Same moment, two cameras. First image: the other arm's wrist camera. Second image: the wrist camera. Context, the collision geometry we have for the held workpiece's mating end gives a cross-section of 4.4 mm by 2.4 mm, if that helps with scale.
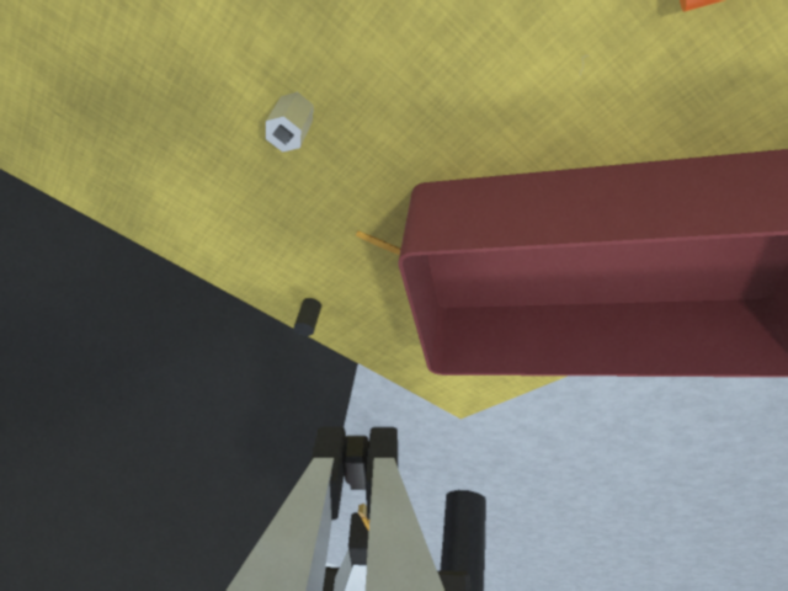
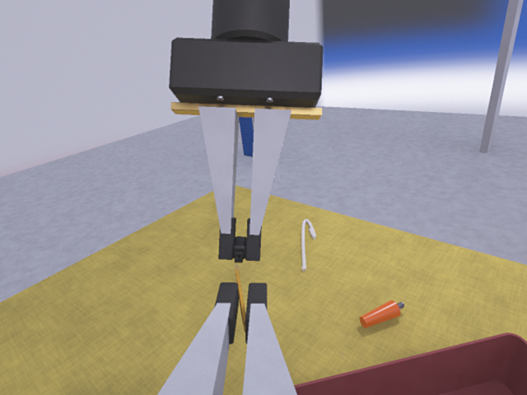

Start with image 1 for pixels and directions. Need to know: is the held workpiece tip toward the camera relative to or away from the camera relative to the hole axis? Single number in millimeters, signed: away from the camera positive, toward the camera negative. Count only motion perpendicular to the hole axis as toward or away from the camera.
-2.9

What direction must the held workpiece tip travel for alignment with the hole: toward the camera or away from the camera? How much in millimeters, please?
away, 2.9 mm

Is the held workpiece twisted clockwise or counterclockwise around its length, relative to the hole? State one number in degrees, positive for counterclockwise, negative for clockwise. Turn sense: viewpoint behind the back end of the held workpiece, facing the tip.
1

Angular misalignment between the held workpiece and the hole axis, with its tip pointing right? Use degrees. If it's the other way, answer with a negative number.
-11

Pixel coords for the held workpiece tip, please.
[360, 508]

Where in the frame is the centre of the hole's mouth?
[359, 480]

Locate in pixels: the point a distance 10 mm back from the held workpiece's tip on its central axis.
[366, 517]

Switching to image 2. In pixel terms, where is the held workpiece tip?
[236, 267]

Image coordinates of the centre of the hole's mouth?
[238, 258]

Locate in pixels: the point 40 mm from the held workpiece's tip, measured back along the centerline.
[243, 312]

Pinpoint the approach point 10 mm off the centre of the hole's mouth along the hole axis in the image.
[237, 265]

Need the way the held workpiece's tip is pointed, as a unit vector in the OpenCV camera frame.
[-0.17, -0.41, 0.90]

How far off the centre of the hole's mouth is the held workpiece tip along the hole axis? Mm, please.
16.6 mm

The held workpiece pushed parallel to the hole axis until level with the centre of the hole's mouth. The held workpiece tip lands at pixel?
[238, 254]

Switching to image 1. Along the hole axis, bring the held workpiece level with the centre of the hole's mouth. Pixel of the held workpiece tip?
[358, 488]
